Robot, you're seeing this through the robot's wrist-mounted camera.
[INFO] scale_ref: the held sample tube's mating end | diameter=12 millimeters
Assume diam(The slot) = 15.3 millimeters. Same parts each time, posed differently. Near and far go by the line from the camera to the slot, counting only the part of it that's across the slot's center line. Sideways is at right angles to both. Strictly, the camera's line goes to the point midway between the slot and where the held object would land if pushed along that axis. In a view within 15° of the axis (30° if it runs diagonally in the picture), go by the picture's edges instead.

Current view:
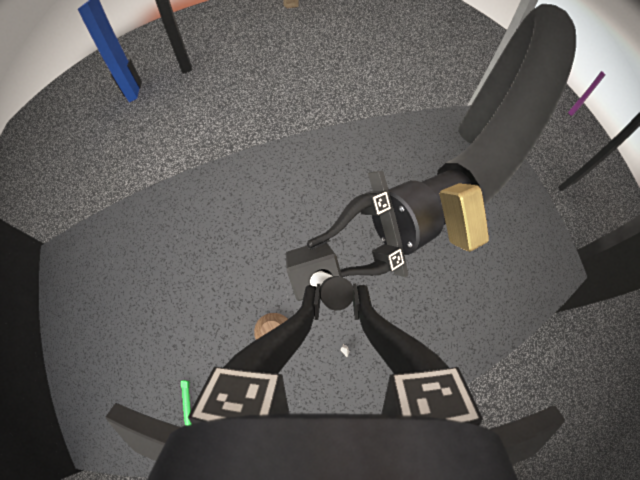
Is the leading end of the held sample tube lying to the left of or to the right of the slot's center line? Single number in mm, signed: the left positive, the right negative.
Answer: 2.0
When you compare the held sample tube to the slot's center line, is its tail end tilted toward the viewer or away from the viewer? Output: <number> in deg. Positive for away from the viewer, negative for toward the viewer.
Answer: -15
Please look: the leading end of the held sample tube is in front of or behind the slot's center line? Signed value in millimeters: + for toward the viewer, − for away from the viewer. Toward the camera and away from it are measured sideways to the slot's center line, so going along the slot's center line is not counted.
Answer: 8.1
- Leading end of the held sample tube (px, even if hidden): x=320, y=281
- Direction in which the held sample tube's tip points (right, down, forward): [-0.14, 0.05, 0.99]

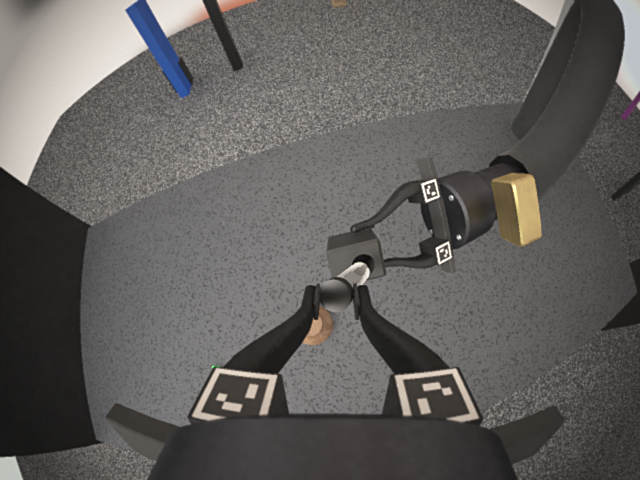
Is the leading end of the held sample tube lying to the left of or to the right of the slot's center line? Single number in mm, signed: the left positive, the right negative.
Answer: 3.3
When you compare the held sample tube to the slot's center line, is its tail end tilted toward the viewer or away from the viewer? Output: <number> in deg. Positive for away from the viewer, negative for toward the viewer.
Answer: -13
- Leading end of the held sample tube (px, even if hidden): x=359, y=271
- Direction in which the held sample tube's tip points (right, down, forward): [0.35, -0.08, 0.93]

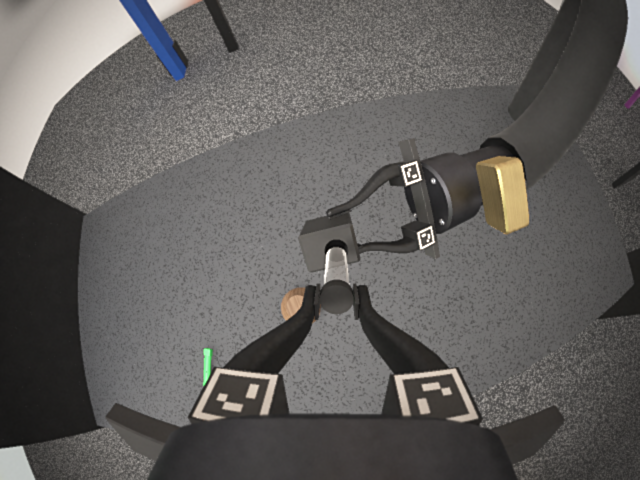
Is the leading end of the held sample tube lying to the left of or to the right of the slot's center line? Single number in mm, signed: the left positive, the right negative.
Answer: 0.0
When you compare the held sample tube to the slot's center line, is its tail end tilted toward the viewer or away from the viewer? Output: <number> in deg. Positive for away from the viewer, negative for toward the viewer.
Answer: 0
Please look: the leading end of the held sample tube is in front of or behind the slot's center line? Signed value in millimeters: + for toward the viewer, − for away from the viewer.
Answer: 0.0
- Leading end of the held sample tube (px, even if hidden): x=336, y=256
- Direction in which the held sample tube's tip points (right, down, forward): [0.06, -0.30, 0.95]

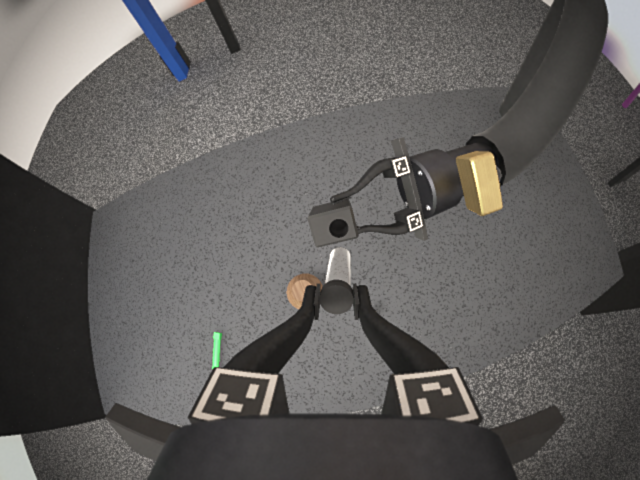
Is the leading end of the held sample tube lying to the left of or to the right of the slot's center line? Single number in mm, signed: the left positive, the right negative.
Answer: -0.2
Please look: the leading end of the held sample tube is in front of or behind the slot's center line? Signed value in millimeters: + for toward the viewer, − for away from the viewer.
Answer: -3.9
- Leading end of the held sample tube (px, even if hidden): x=340, y=256
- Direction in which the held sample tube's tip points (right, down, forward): [0.10, -0.30, 0.95]

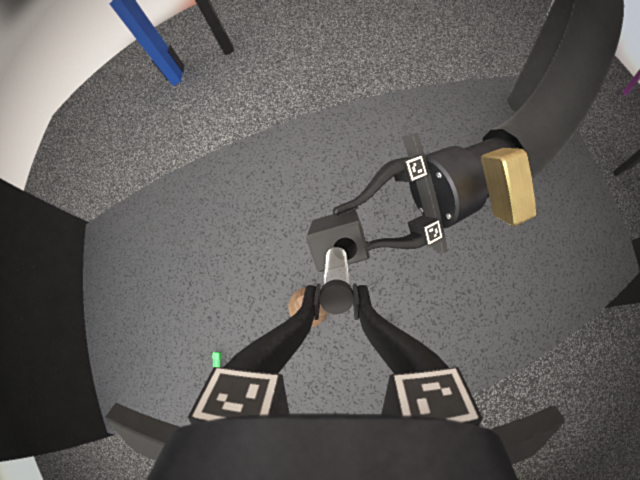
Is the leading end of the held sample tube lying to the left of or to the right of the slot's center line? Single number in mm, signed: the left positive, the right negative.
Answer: 5.6
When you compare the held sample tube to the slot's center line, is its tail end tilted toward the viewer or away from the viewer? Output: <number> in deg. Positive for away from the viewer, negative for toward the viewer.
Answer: 0
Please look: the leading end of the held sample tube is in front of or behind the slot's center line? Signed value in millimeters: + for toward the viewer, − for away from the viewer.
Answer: -1.3
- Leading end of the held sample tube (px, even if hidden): x=336, y=256
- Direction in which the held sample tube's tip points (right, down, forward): [0.06, -0.30, 0.95]
